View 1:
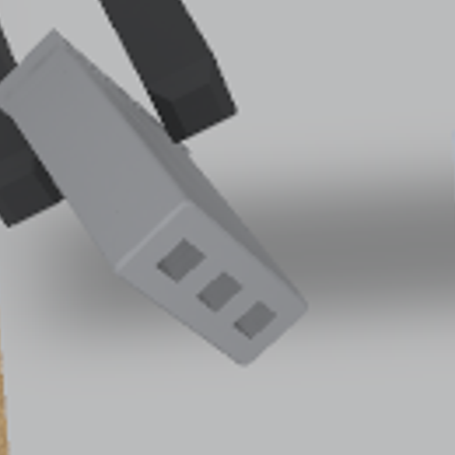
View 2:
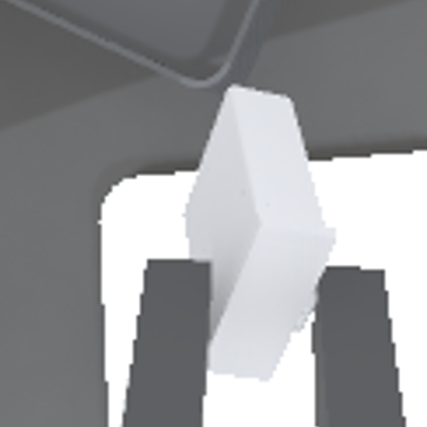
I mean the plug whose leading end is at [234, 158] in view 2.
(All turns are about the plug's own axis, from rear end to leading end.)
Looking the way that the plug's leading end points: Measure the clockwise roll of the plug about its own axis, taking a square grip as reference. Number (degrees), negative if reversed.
16
